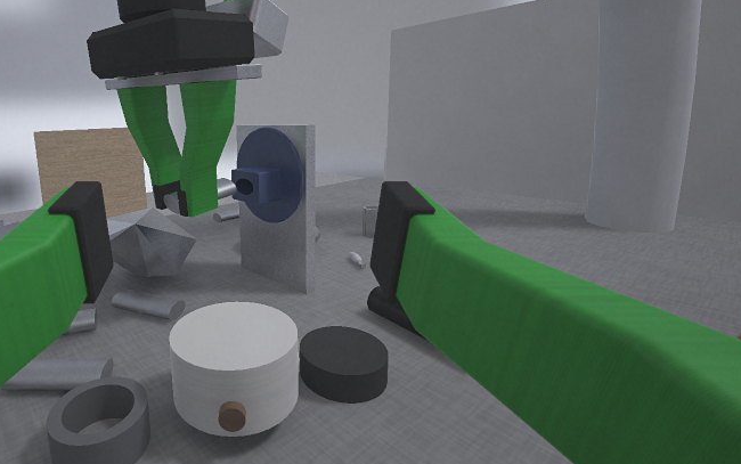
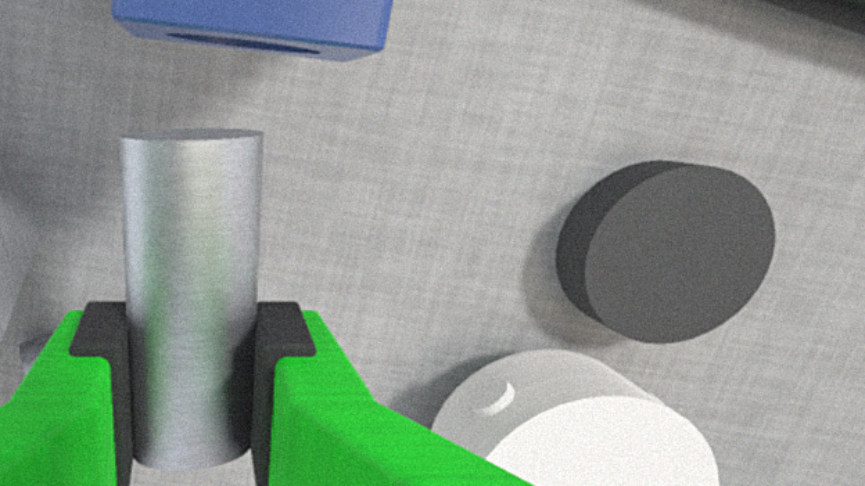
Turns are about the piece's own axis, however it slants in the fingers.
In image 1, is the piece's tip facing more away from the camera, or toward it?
away
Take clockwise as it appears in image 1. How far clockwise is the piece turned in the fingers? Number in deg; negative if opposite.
13
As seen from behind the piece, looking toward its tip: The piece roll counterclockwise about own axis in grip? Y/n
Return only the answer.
no
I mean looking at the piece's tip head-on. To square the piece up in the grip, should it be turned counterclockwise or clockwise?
clockwise
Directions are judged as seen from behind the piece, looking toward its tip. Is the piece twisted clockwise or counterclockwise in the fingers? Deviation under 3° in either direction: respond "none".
clockwise
